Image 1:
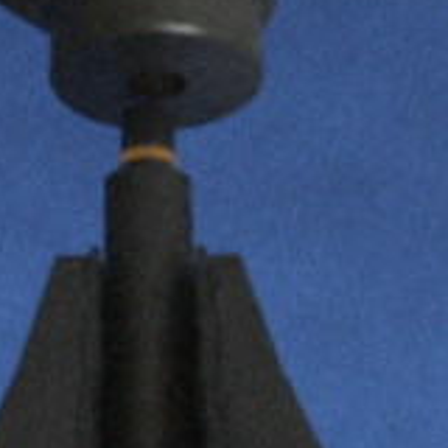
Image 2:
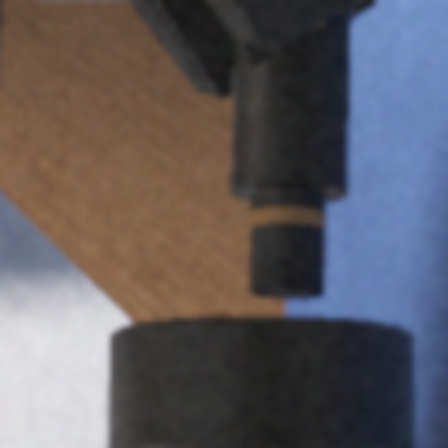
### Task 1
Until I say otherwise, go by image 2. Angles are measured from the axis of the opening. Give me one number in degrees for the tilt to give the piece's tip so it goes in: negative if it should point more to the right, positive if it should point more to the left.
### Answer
-2°
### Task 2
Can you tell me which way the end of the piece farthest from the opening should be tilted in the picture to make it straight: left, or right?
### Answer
Left
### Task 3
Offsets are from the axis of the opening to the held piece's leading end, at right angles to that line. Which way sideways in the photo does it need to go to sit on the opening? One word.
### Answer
left
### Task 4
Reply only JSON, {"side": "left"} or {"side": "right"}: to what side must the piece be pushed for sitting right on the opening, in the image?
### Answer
{"side": "left"}
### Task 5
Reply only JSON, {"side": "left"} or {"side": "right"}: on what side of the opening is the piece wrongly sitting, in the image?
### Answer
{"side": "right"}
